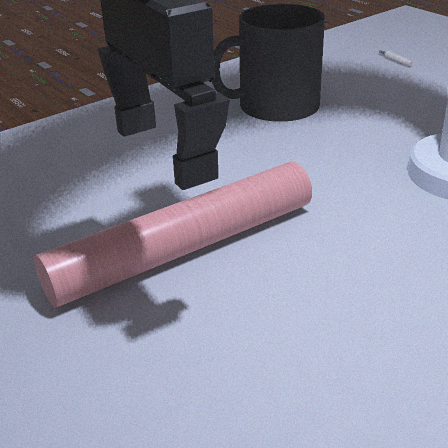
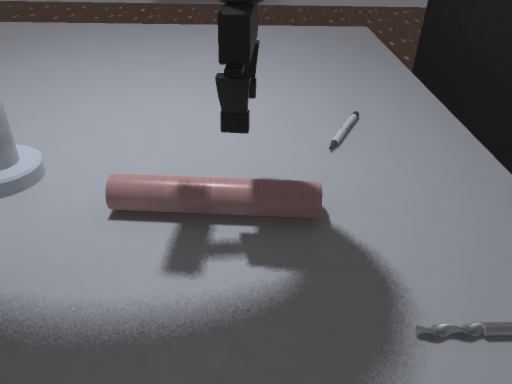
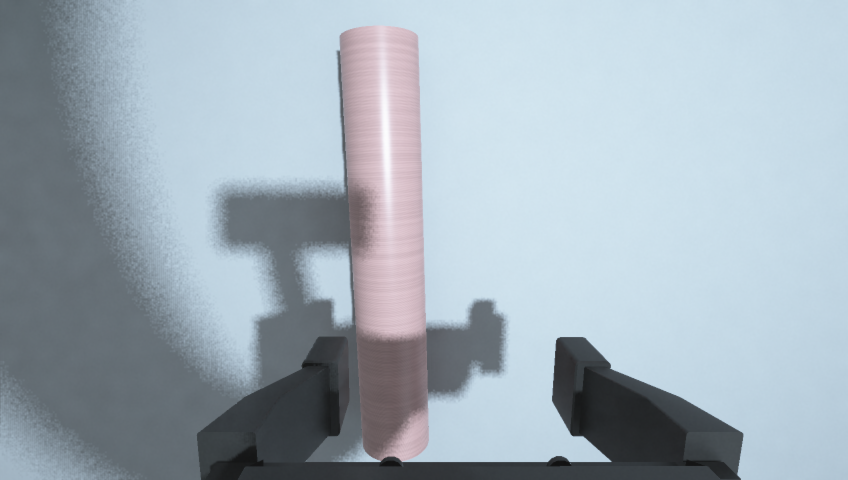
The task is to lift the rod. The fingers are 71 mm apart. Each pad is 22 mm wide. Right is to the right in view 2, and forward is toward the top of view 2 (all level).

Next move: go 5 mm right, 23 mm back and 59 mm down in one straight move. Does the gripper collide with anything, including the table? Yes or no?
No
